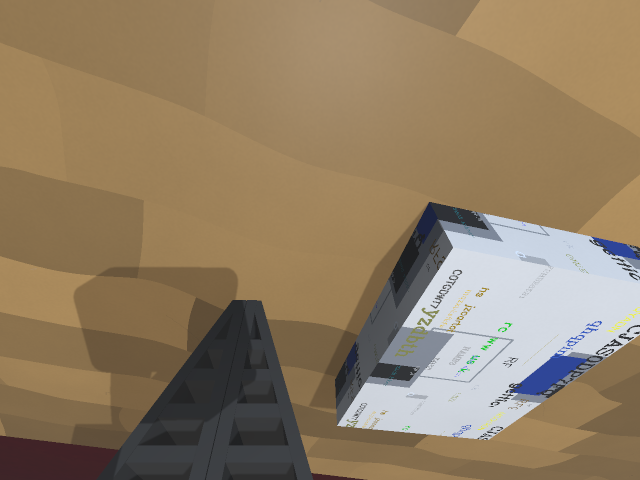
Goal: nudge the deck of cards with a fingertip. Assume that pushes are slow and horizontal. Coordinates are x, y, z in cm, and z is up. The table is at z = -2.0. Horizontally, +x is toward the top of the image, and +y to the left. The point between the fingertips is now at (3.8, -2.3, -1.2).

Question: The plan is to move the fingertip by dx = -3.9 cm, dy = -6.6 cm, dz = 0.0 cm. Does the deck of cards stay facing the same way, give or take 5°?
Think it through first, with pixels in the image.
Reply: The push goes from (249, 317) to (432, 378).
In the image, it goes mostly right.
The center of mass is at (465, 349).
The push's line passes below the center of mass.
Pushing right, below the center of mass, turns it counterclockwise.
Answer: No
